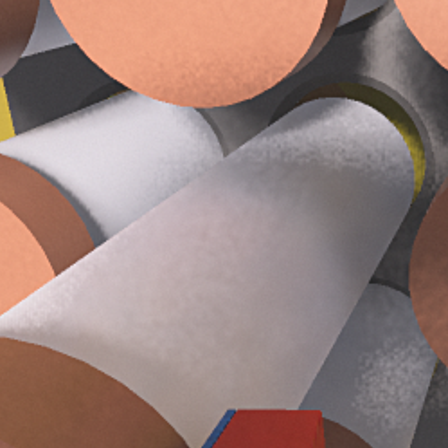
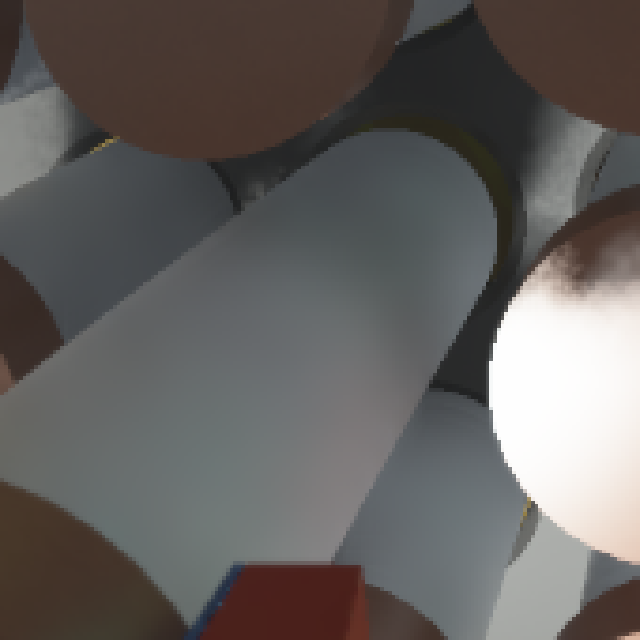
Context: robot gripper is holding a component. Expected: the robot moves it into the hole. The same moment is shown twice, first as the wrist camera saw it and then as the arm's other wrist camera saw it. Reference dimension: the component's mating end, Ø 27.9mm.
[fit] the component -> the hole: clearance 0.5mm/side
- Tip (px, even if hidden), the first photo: (340, 174)
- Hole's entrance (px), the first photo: (349, 161)
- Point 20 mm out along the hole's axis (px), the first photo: (327, 185)
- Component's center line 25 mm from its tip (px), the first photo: (310, 208)
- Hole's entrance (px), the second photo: (407, 221)
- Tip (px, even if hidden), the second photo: (393, 232)
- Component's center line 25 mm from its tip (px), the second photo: (350, 280)
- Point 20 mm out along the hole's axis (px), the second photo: (376, 255)
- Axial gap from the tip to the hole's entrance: 9 mm
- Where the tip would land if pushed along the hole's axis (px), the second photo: (406, 217)
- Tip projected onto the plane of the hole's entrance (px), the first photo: (349, 164)

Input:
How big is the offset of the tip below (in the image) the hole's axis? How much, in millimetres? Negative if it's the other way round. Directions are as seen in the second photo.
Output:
0

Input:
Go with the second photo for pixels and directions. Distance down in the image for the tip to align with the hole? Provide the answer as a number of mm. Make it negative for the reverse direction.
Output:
0

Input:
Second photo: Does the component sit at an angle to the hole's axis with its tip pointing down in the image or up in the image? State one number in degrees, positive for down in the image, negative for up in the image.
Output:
0

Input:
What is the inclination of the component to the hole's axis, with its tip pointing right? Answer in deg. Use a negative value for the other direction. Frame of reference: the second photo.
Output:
0

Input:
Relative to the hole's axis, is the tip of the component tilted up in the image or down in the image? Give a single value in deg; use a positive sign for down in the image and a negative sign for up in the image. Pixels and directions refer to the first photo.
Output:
0
